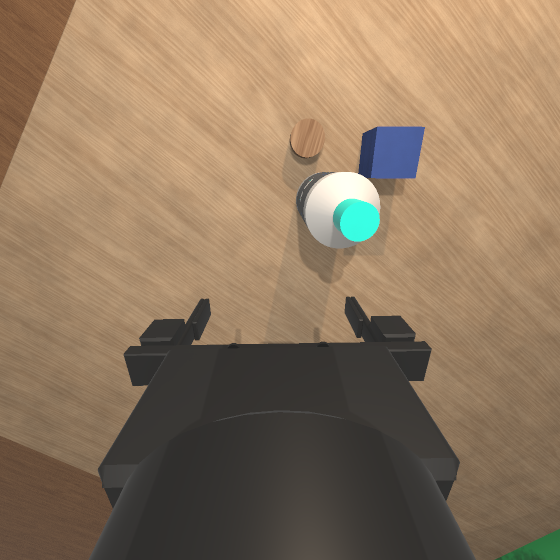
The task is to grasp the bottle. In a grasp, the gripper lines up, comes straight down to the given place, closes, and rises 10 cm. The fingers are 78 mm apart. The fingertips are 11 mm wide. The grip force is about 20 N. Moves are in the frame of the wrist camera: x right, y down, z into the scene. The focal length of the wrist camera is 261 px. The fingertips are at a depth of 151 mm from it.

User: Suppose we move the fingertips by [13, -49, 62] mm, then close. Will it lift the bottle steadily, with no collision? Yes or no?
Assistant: No

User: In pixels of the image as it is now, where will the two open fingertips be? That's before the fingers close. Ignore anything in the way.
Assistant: [246, 239] and [341, 238]
